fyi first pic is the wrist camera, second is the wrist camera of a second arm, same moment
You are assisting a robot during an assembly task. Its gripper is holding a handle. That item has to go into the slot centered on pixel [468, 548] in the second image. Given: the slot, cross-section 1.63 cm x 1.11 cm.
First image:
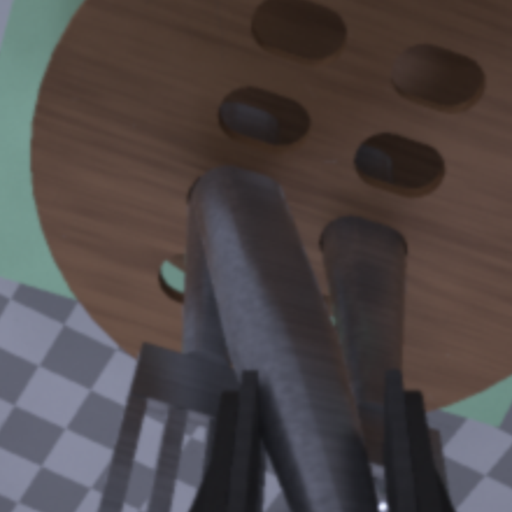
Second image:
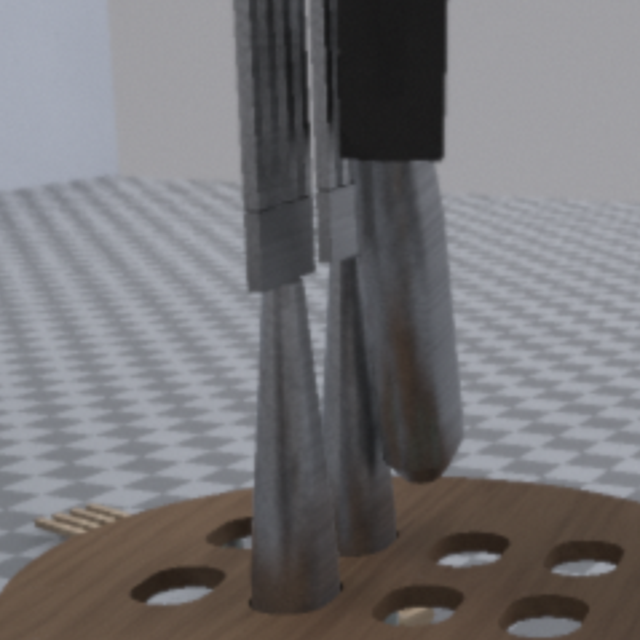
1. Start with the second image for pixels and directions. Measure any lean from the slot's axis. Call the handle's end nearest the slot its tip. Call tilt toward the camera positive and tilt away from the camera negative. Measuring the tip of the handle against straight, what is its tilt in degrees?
-15°
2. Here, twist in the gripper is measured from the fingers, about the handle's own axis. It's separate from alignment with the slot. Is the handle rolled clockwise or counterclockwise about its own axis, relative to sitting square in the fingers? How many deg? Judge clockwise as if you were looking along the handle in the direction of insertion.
Clockwise, 28°
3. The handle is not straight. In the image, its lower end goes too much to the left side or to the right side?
right
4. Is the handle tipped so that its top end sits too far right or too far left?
left
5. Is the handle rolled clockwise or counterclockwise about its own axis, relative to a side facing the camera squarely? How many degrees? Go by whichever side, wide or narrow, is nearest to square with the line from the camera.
Clockwise, 27°
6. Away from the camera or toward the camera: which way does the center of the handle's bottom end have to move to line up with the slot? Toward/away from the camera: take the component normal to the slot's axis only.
Toward
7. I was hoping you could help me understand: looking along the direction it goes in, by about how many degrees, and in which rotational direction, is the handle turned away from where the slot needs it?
7° clockwise
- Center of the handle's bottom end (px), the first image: (234, 183)
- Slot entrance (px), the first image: (264, 121)
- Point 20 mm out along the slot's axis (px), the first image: (257, 177)
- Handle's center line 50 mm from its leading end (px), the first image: (306, 414)
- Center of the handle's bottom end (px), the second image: (426, 468)
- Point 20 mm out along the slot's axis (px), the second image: (467, 418)
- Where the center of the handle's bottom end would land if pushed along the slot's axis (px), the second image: (428, 540)
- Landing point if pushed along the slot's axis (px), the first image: (239, 151)
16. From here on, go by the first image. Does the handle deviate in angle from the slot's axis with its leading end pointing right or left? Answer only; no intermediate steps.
Left
